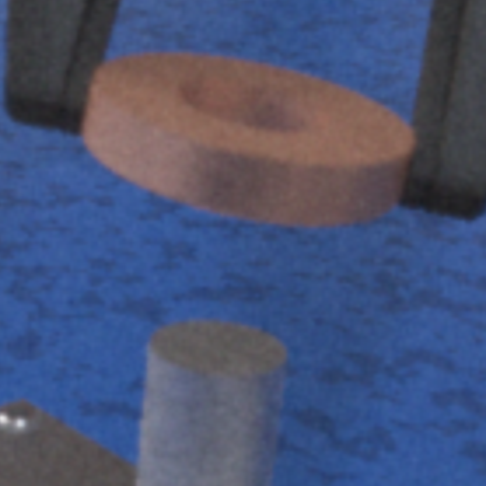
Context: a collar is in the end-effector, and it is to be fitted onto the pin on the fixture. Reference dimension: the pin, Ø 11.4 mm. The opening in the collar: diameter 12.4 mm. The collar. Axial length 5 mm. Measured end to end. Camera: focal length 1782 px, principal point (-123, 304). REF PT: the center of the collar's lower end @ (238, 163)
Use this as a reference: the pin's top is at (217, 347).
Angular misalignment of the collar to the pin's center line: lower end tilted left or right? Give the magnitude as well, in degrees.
7° left

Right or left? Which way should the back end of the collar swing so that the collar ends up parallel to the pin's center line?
Left

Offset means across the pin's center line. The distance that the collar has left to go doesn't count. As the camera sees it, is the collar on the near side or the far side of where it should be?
the far side
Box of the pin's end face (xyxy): [149, 319, 286, 376]
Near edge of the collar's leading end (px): (232, 218)
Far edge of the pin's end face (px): (220, 320)
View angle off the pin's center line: 66°
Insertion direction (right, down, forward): [-0.02, 0.92, 0.40]
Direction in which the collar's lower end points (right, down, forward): [-0.14, 0.90, 0.42]
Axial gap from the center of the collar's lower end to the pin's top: 15.8 mm
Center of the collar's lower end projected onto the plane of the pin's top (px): (219, 339)
